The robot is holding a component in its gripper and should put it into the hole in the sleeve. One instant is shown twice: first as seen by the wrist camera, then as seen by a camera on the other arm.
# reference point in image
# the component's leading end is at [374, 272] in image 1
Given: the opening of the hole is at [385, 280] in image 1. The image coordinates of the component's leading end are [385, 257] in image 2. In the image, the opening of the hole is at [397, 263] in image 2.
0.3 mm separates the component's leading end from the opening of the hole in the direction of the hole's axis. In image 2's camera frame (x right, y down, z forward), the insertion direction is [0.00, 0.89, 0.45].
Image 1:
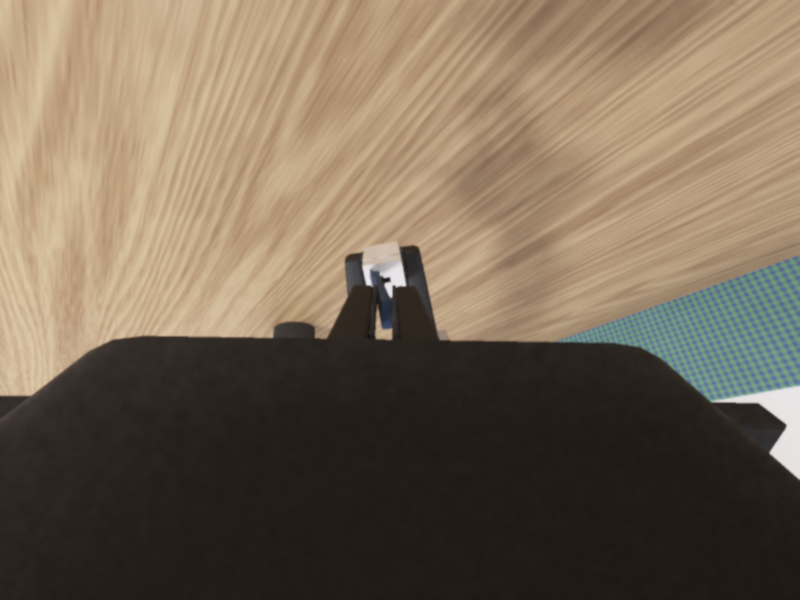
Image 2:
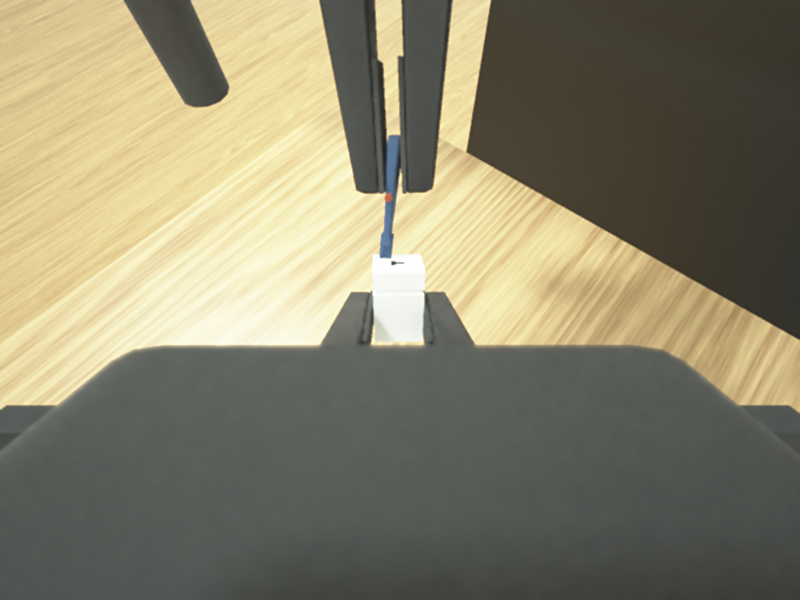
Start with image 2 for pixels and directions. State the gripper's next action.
Swing the component's rear end 6° left, pivoting on its tip. Turn it 11° counterclockwise, as seen from its rear end. Shift the component 3.6 mm right and 3.8 mm toward the camera. Then slide it straight in.
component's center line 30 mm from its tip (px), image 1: [385, 309]
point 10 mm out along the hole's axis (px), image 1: [386, 291]
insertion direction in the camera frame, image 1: [-0.07, -0.45, 0.89]
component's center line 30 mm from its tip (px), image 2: [395, 151]
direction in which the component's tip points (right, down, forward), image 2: [-0.10, 0.88, 0.46]
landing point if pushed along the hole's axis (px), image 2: [385, 258]
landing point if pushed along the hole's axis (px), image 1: [374, 272]
